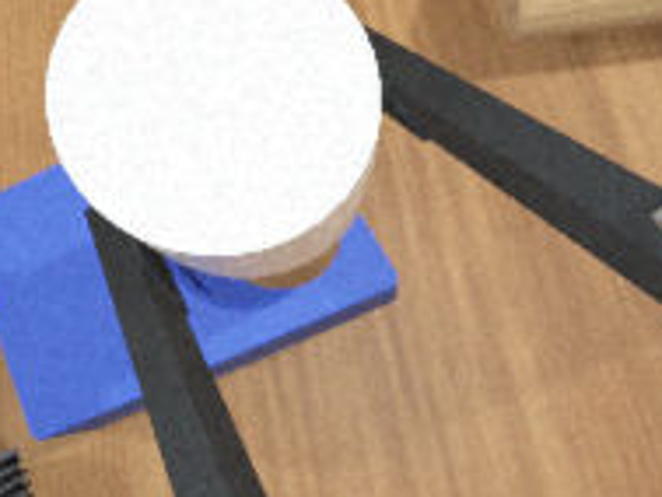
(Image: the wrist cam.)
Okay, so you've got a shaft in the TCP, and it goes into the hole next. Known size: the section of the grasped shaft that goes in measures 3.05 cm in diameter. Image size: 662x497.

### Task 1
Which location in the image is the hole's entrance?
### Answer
[232, 228]
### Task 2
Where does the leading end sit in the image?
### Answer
[270, 219]
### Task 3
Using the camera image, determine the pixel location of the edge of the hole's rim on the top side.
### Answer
[221, 160]
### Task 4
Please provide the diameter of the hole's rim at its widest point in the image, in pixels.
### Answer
147 px
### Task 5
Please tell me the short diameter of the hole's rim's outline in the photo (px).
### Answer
134 px
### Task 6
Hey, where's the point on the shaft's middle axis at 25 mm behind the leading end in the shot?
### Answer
[261, 202]
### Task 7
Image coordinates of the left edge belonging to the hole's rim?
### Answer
[165, 232]
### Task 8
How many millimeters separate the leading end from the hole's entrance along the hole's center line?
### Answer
Hard to tell from nearly end-on: about 0 to 14 mm. A look from the side would help.
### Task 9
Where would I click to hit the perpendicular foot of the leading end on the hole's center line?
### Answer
[225, 221]
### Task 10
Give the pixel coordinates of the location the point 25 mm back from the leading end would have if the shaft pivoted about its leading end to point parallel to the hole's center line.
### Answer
[256, 201]
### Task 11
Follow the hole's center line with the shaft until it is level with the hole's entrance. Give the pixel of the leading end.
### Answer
[276, 226]
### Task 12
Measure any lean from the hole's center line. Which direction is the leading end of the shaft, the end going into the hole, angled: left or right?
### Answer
left
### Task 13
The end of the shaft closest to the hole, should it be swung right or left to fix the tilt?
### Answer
It should be swung right.
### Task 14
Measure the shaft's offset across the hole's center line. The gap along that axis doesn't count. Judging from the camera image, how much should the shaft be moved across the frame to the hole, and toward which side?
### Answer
10.4 mm toward the left
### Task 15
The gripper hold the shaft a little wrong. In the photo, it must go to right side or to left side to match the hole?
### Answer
Left side
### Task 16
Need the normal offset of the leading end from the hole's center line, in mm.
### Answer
10.4 mm
